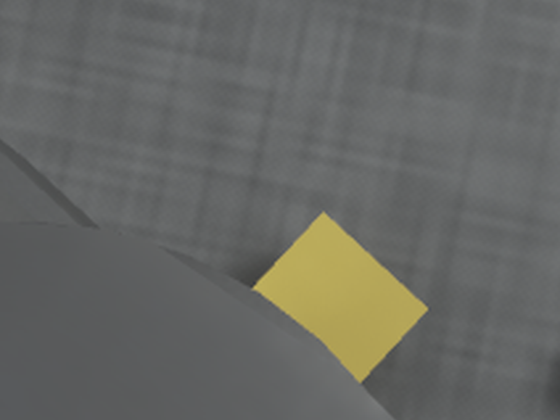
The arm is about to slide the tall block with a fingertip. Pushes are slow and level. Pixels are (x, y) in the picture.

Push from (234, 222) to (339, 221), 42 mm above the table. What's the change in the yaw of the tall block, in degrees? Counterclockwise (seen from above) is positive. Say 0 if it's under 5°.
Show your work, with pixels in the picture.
In the picture, it goes mostly right.
The center of mass is at (321, 318).
The push's line passes above the center of mass.
Pushing right, above the center of mass, turns it clockwise.
Answer: -31
